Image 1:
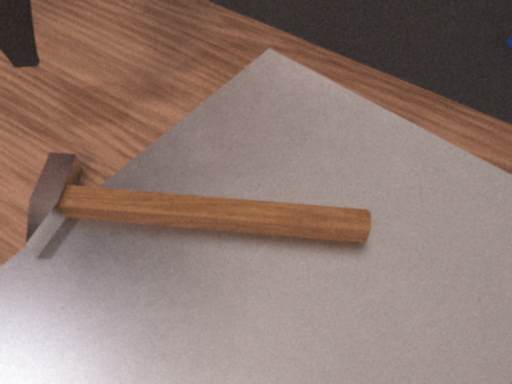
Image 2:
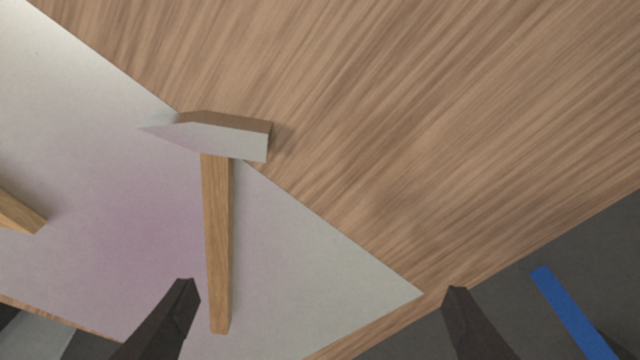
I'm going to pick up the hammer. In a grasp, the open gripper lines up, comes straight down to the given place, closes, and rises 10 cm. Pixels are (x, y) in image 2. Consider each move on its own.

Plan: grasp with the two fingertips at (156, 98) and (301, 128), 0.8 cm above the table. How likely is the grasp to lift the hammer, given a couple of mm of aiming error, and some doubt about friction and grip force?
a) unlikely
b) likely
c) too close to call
a

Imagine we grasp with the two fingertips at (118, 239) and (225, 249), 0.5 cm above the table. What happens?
A finger hits the hammer on the way in.

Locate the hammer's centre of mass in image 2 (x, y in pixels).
(220, 158)

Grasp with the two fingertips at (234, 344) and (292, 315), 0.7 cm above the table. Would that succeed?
No.

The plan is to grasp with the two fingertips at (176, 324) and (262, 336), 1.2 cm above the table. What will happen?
It swings in the fingers, since they grip too far from its center of mass.

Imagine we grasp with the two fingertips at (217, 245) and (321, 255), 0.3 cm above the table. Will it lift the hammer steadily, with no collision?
No.
